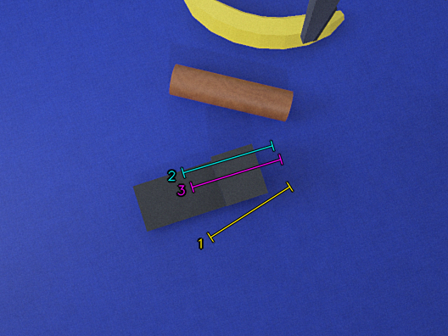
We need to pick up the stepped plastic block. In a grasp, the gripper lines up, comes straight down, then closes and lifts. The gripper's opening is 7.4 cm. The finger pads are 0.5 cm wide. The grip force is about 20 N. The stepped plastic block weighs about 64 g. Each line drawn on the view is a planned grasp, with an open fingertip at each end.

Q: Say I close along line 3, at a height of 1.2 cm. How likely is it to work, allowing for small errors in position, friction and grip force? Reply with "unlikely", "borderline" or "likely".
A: likely
